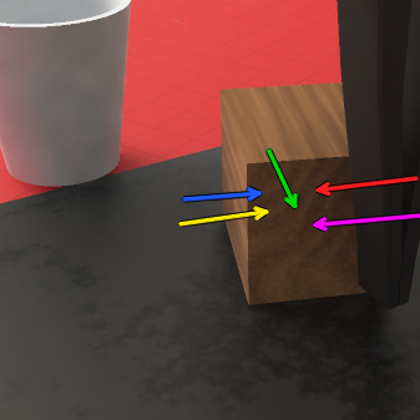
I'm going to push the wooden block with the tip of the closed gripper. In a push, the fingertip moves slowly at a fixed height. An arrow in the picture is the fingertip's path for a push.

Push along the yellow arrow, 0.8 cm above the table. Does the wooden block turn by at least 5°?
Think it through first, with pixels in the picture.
The push goes from [180, 224] to [265, 211].
In the picture, it goes mostly right.
The center of mass is at [302, 187]. Projected to the push's height, it's at [301, 233].
The push's line passes above the center of mass.
Pushing right, above the center of mass, turns it clockwise.
Answer: Yes.
